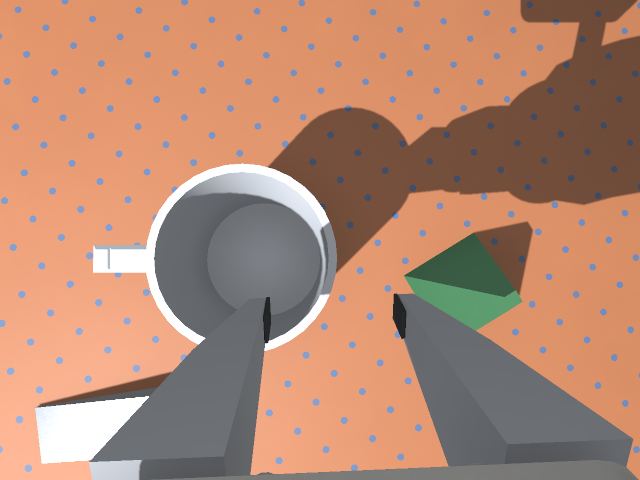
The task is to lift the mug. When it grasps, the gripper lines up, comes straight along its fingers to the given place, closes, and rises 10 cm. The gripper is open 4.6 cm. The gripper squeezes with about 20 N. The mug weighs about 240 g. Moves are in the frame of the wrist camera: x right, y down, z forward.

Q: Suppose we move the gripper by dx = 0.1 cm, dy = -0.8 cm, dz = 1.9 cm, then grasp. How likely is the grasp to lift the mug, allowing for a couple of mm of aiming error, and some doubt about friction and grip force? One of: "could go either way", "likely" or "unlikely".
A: could go either way
